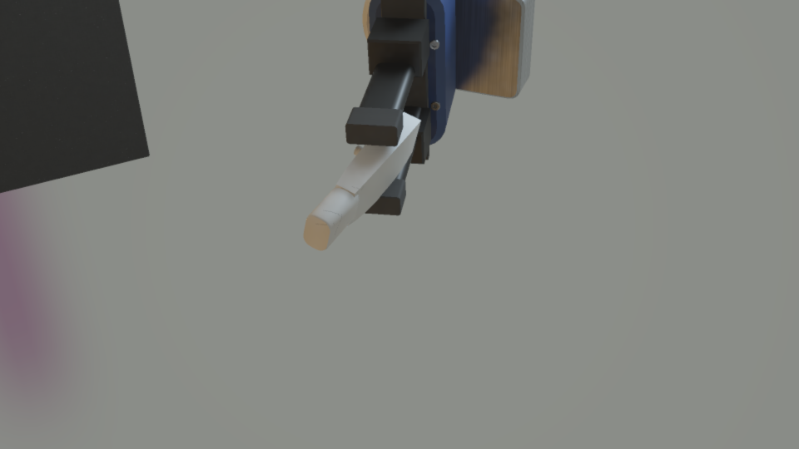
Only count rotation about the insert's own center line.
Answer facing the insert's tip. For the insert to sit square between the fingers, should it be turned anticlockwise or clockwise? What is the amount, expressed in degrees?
Anticlockwise, 15.6°

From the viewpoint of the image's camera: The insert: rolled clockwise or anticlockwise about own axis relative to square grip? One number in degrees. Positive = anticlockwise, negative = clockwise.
-15.6

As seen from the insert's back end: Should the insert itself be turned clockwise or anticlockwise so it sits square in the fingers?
Clockwise
